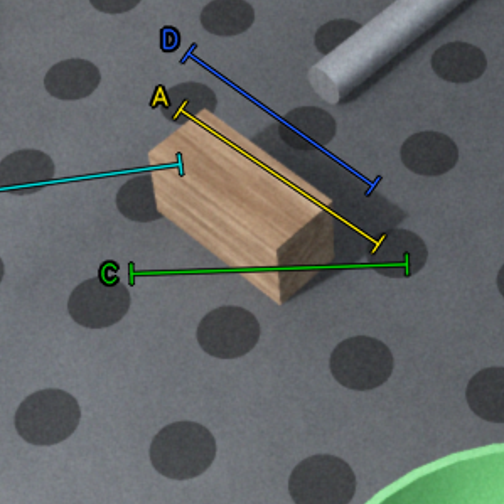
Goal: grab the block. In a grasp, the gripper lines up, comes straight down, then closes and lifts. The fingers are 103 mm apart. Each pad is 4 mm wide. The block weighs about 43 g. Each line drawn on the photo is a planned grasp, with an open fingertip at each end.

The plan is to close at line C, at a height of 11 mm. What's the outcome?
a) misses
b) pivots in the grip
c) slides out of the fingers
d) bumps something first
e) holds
c
